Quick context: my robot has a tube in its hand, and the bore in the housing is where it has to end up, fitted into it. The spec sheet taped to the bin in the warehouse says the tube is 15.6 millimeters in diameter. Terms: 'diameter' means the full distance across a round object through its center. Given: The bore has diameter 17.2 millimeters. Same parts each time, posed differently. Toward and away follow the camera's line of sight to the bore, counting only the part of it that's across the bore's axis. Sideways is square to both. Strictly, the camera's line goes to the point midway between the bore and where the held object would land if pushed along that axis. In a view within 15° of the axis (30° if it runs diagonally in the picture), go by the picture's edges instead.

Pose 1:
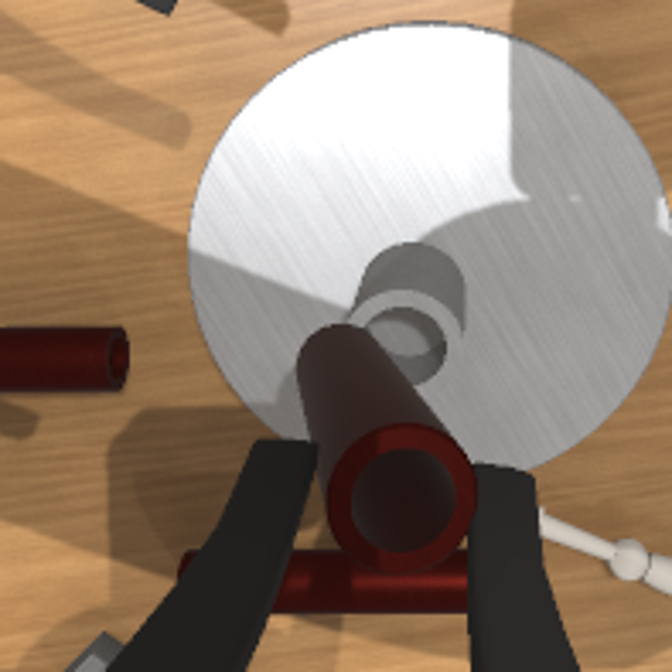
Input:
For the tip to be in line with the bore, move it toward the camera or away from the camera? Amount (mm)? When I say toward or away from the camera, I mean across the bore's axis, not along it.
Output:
Away, 4 mm
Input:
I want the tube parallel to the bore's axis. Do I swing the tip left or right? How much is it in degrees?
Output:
Right, 9°
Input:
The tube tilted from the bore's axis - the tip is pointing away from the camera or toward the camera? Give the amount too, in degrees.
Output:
Away, 16°
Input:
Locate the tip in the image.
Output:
(340, 368)
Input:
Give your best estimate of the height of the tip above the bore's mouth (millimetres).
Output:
23 mm

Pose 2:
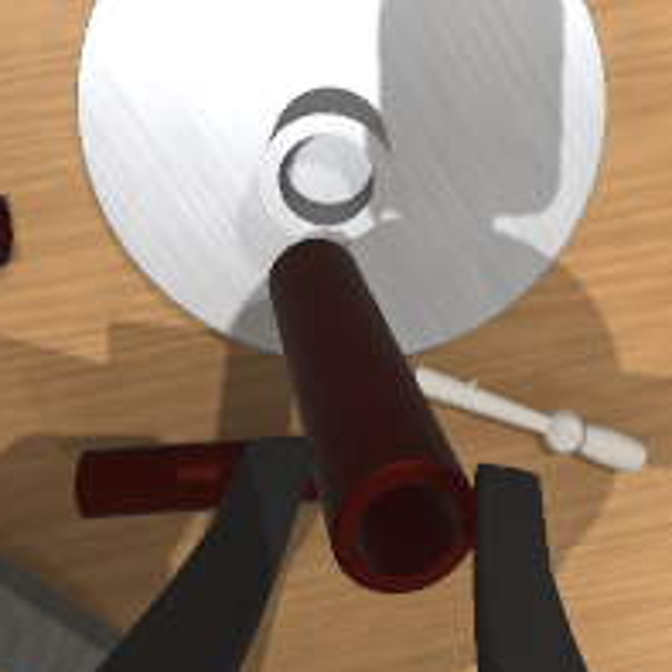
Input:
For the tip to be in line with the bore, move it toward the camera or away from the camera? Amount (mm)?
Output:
Toward, 14 mm
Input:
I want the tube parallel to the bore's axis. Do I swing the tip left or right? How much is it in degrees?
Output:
Right, 9°
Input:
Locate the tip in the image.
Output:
(314, 281)
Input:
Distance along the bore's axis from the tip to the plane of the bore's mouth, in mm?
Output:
Can't tell exactly from nearly end-on: roughly 10 to 29 mm. A side view would help.

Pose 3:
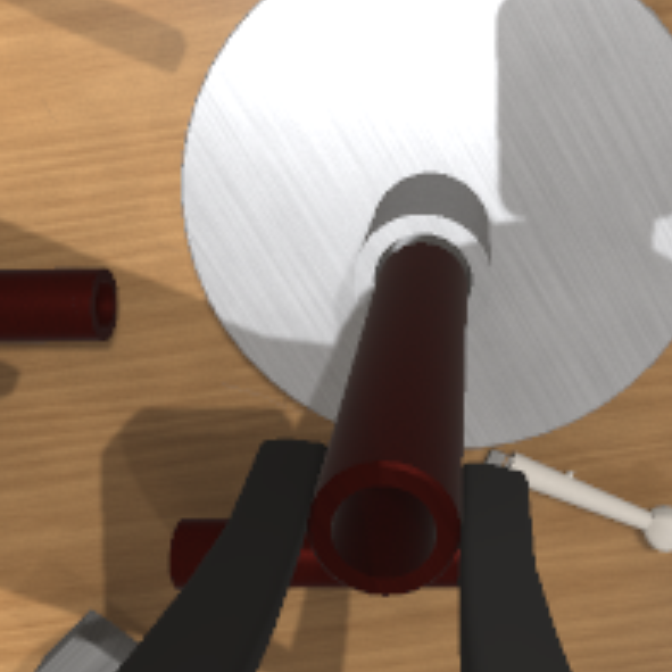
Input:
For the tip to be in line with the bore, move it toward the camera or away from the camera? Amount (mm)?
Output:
0 mm
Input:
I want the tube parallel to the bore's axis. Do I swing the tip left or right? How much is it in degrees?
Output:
0°
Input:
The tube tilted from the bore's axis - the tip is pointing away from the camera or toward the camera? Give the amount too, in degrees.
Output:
0°
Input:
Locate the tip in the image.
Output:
(422, 285)
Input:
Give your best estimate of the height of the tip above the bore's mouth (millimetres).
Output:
3 mm

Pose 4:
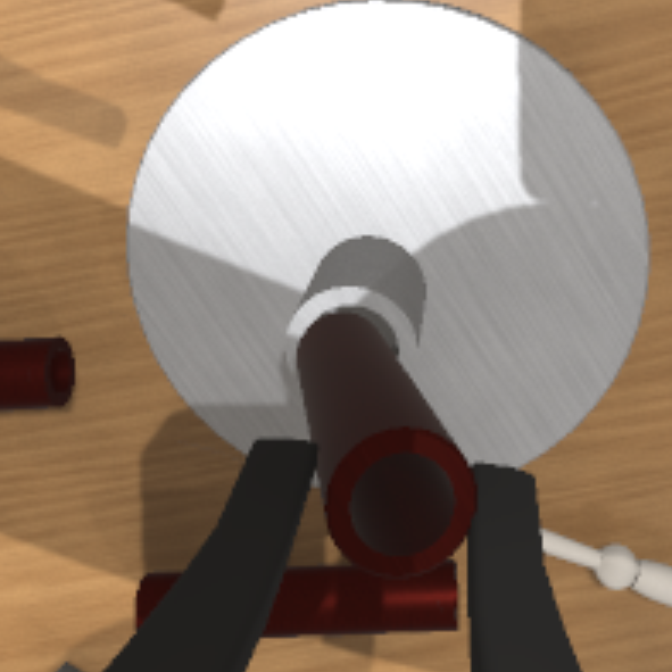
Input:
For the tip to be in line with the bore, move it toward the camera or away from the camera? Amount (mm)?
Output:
Away, 2 mm
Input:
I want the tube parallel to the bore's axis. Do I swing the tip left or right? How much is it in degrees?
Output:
Right, 8°
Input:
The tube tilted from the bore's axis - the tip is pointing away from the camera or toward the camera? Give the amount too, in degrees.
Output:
Away, 15°
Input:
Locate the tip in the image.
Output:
(341, 356)
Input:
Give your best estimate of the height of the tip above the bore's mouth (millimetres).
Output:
8 mm

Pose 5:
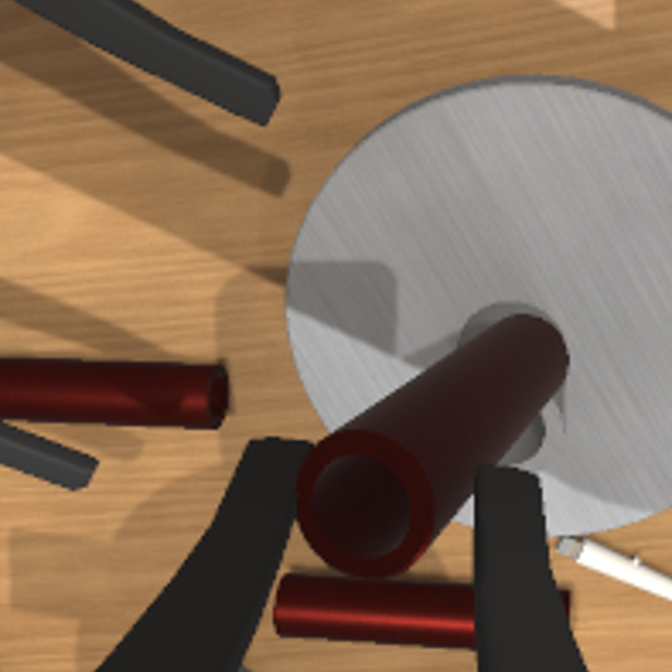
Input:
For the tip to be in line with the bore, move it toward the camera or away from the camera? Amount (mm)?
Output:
Away, 23 mm
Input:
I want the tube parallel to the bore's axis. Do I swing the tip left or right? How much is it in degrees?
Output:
Left, 12°
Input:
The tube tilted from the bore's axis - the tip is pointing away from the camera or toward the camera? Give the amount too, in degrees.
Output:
Away, 15°
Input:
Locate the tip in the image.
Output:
(524, 358)
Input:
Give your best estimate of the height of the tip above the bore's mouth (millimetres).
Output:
13 mm

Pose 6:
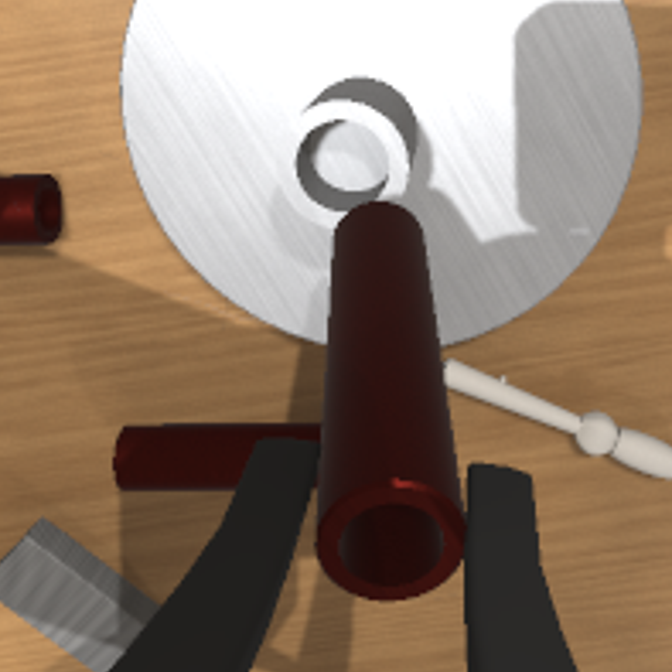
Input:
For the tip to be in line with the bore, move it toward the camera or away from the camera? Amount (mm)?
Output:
Toward, 6 mm
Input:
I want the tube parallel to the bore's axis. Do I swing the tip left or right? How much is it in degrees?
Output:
Right, 9°
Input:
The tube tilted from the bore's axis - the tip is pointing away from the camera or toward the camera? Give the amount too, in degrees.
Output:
Toward, 4°
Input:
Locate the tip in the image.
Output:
(378, 243)
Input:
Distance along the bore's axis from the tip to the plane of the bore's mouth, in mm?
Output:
Can't tell exactly from nearly end-on: roughly 11 to 30 mm. A side view would help.

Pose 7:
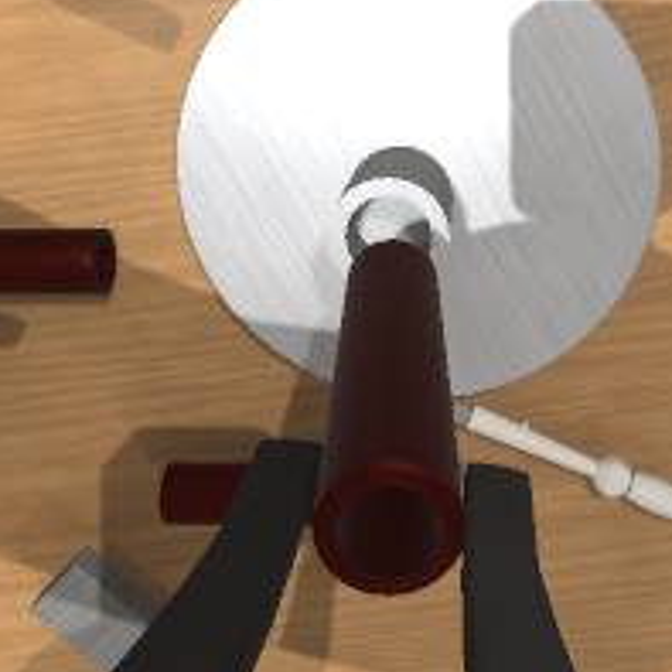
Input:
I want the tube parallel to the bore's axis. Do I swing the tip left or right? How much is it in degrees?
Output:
Right, 4°
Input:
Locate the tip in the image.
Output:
(392, 282)
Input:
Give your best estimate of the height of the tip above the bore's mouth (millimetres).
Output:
26 mm

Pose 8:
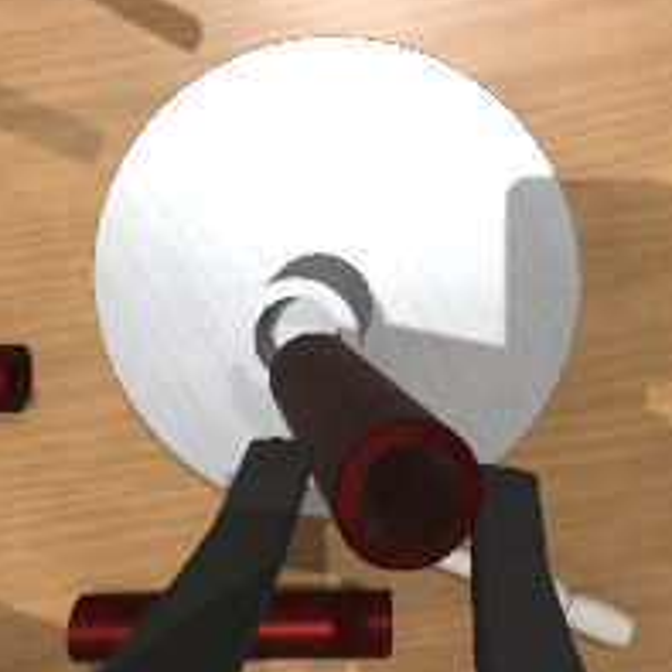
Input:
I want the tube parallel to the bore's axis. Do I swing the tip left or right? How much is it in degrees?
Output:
Right, 10°
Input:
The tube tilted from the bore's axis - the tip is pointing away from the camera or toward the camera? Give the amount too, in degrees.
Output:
Away, 13°
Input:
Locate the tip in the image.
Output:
(314, 376)
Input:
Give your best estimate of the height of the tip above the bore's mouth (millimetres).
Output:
22 mm
